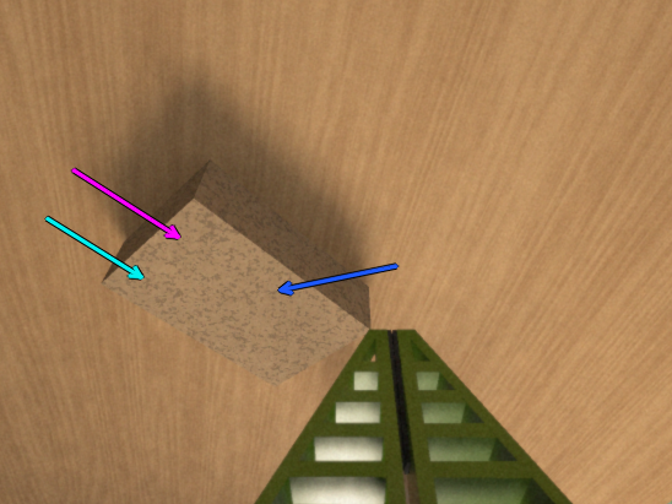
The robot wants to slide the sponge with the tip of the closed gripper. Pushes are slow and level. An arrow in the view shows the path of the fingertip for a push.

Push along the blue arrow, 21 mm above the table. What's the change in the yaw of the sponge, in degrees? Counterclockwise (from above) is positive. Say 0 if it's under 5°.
0
